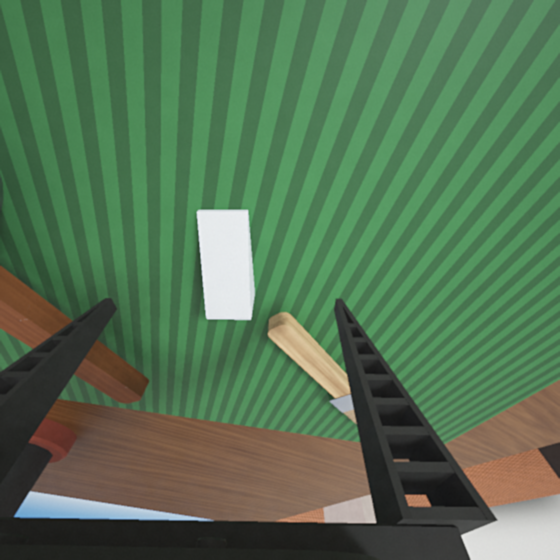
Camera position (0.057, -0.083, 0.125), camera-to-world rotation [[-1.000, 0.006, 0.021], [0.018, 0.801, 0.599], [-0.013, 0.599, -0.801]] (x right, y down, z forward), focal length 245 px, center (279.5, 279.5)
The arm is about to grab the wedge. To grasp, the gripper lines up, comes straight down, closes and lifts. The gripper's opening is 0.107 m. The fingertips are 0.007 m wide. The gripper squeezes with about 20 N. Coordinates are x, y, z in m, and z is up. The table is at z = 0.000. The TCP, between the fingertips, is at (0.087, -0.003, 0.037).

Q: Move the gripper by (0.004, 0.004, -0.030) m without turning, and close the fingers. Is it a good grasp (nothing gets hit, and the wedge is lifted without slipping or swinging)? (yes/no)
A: yes
